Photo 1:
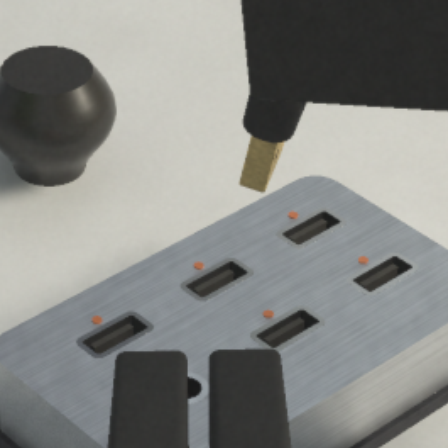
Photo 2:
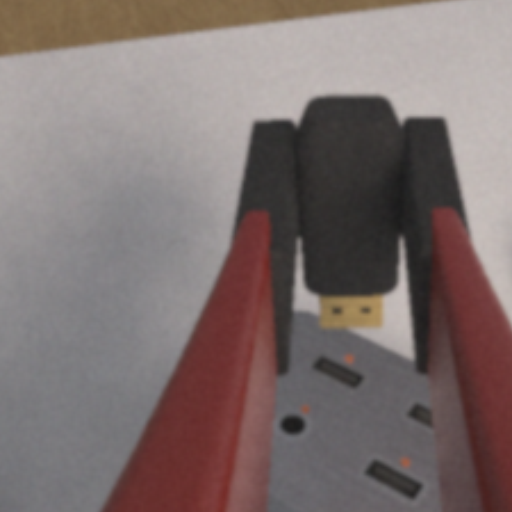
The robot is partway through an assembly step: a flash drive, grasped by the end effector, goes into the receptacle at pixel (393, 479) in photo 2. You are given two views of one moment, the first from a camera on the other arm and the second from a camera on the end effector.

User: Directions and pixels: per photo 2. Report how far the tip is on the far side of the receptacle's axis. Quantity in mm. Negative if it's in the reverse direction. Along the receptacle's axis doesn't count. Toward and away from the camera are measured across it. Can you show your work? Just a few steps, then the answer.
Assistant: Photo 2: tip at (351, 319), receptacle at (393, 479)
Photo 1: tip at (260, 167), receptacle at (287, 328)
Let g be the gap along the axis, d the offset away from photo 2's camera, and s the offset to the right in photo 2
s ≈ -12.5 mm
In photo 2 it looks 28.1 mm out along the axis: 0.61 g + 0.79 d + 0.04 s = 28.1
In photo 1 it looks -7.3 mm across the axis (right is positive): -0.96 d + 0.29 s = -7.3
Solving: g = 41.9 mm, d = 3.8 mm
Answer: 3.8
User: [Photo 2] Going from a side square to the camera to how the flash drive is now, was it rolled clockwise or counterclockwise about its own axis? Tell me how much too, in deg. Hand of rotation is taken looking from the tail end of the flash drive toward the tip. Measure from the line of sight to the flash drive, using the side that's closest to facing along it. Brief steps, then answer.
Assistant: Across its tip, its midline runs from (320, 319) to (382, 319)
Square to the camera, that would run from (320, 319) to (382, 319)
So it's rolled about 0°
Answer: 0°
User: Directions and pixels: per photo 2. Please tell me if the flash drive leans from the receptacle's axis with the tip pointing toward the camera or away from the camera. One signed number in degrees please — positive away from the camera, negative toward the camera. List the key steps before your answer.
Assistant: If it were straight, the flash drive would be seen about 46° from end-on
It's seen about 37° from end-on
Its tail end leans 46 - 37 = 9° toward the camera, so its tip points away from the camera
Answer: 9
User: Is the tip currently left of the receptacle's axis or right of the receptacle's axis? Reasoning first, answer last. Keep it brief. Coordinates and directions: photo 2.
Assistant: Tip at (351, 319), receptacle at (393, 479)
Gap along the axis ≈ 41.9 mm
Pushed straight in, it lands at (338, 456)
Its miss has a component of 57.5 px left
Scale that way ≈ 4.6 px/mm
Offset = 57.5 / 4.6 = 12.5 mm
Answer: Left
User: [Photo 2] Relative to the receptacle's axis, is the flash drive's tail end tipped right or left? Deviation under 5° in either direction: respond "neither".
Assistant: neither
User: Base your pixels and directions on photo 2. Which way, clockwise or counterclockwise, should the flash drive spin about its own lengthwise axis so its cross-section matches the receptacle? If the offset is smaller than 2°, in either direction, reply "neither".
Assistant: Clockwise
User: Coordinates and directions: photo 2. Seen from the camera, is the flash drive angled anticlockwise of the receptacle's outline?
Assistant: Yes
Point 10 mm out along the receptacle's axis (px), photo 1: (292, 286)
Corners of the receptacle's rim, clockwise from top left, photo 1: (254, 335), (302, 308), (320, 321), (273, 349)
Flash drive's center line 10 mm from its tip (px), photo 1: (273, 119)
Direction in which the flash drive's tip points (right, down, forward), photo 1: [-0.14, 0.59, 0.80]
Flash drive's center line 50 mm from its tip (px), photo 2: (348, 125)
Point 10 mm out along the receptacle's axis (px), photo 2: (398, 449)
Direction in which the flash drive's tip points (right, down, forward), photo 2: [0.04, 0.67, 0.74]
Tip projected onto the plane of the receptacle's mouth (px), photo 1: (244, 362)
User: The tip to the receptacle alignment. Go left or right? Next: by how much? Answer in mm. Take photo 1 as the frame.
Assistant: Right, 7.5 mm
